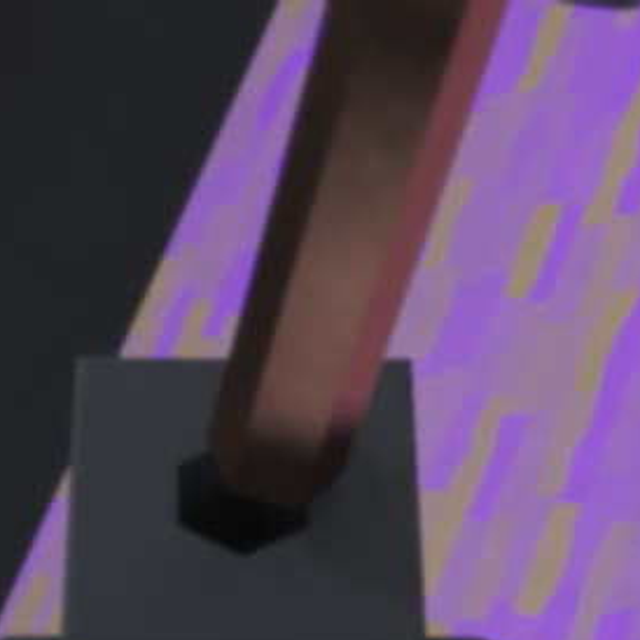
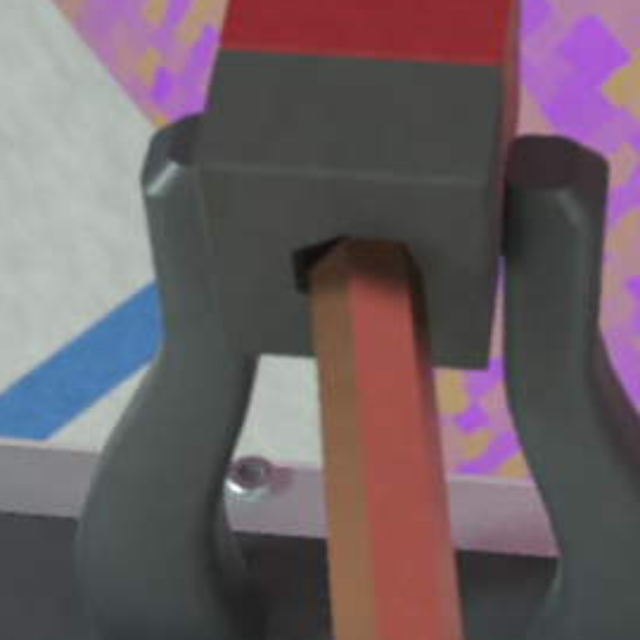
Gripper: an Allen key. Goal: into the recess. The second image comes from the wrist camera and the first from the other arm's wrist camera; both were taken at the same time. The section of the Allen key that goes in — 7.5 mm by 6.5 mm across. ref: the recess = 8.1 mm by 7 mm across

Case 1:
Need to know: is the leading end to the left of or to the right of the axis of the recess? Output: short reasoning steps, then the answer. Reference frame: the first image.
Leading end at (272, 462), recess at (243, 494)
Gap along the axis ≈ 0.7 mm
Pushed straight in, it lands at (272, 470)
Its miss has a component of 28.1 px right
Scale that way ≈ 18.97 px/mm
Offset = 28.1 / 18.97 = 1.5 mm
=> Right
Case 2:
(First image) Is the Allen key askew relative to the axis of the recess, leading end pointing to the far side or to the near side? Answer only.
Near side
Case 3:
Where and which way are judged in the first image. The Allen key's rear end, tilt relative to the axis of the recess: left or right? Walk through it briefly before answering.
Leading end at (272, 462)
20 mm back along its center line: (361, 178)
If it were straight, that would be at (278, 192)
The difference has a component of 84.0 px right
At about 21.96 px/mm, that's 84.0 / 21.96 = 3.8 mm
Its rear end leans asin(3.8 / 20) = 11° that way, so its leading end points left
=> Right
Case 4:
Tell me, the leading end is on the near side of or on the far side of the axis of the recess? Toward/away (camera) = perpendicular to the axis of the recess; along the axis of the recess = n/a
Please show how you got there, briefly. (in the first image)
The first image: leading end at (272, 462), recess at (243, 494)
The second image: leading end at (366, 269), recess at (346, 275)
Let g be the gap along the axis, d the offset away from the first image's camera, and s the offset to the right in the first image
s ≈ 1.5 mm
In the first image it looks 1.7 mm out along the axis: 0.6 g + 0.8 d - 0.01 s = 1.7
In the second image it looks -0.6 mm out along the axis: 0.78 g - 0.62 d - 0.09 s = -0.6
Solving: g = 0.7 mm, d = 1.6 mm
=> Far side
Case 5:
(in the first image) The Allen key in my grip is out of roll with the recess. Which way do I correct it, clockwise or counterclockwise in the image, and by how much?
Clockwise, by 19°.
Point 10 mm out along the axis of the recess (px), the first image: (244, 371)
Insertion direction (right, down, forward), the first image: [0.00, 0.57, 0.82]
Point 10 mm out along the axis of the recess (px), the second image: (325, 398)
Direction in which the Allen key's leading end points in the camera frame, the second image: [-0.07, -0.80, 0.60]
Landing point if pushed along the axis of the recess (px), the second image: (368, 260)
